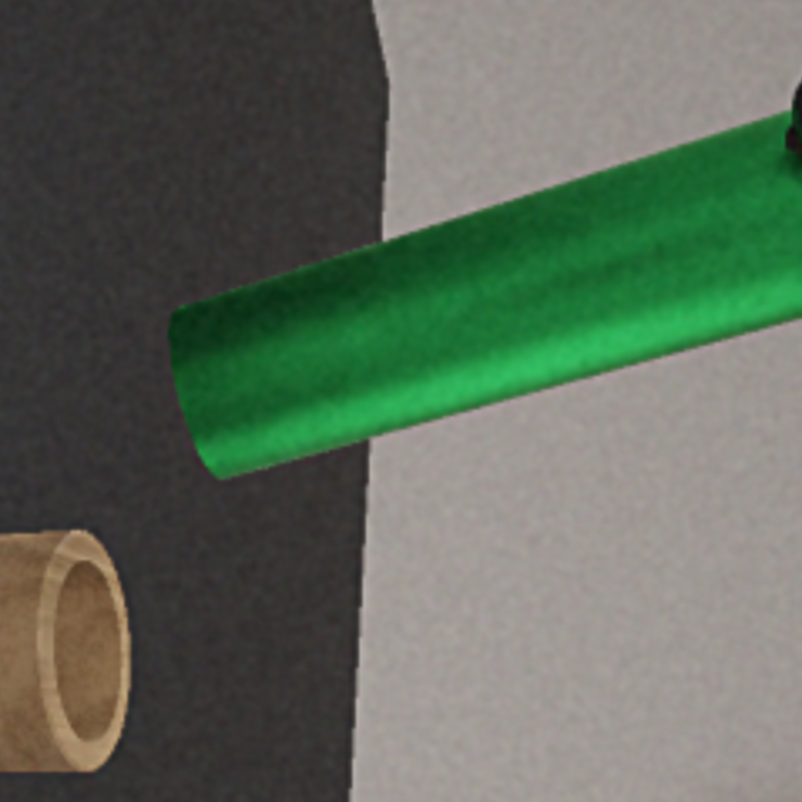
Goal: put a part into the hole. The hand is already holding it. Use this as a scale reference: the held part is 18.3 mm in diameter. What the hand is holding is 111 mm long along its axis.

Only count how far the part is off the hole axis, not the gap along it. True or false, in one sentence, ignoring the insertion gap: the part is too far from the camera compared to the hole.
True, it is too far from the camera.
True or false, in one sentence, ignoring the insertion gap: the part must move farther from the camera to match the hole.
False, it must not move farther from the camera.
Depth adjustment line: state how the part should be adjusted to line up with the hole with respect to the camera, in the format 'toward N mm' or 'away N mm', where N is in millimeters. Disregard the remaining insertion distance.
toward 8.1 mm
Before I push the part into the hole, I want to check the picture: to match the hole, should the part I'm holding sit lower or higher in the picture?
lower
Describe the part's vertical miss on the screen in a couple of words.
Too far up
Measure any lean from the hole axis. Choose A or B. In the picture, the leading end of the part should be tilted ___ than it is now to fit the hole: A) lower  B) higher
B
